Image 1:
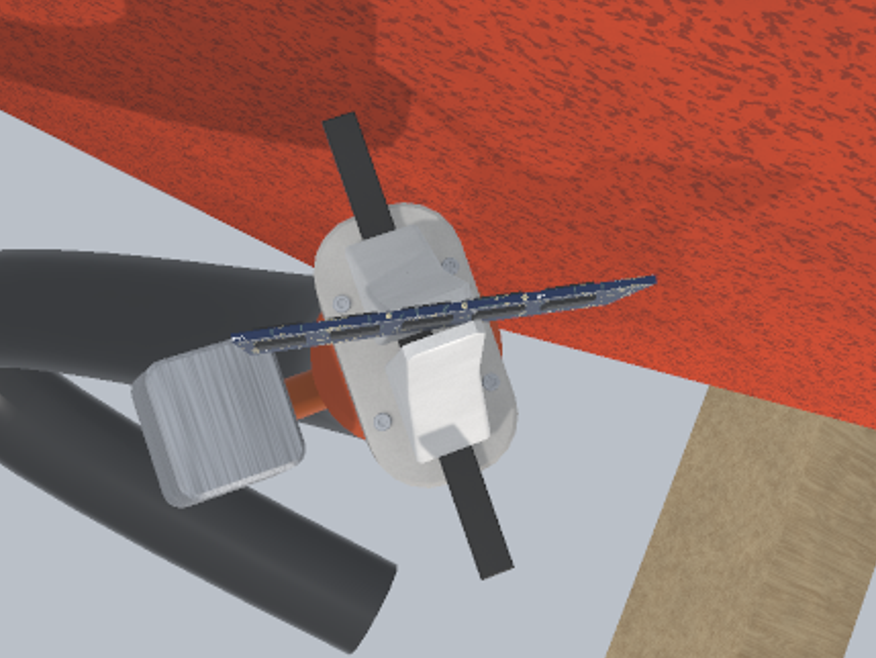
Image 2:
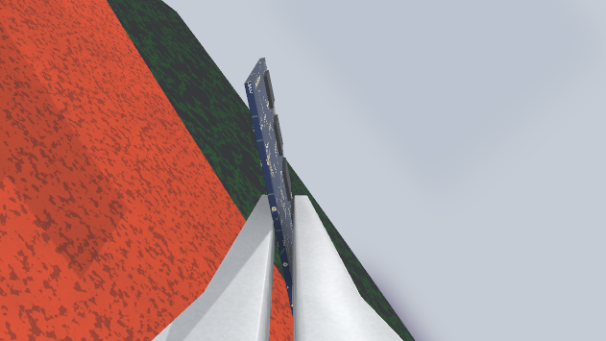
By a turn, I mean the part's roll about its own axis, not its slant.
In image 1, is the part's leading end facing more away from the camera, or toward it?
toward

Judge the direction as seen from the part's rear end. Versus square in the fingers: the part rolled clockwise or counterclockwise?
counterclockwise

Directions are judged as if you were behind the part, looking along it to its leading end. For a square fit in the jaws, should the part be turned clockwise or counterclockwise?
clockwise

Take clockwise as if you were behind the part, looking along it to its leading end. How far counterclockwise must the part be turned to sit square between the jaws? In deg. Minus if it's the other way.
-12

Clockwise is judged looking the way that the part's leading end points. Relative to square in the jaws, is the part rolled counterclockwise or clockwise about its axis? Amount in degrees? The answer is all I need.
counterclockwise, 12 deg
